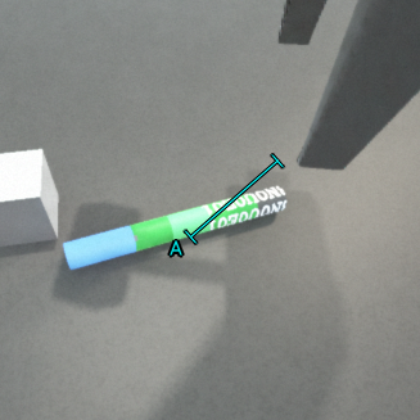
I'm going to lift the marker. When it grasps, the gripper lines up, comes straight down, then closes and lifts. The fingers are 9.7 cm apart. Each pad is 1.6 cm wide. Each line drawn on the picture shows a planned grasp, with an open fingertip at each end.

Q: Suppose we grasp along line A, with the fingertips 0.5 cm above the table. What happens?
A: A finger hits the marker on the way in.
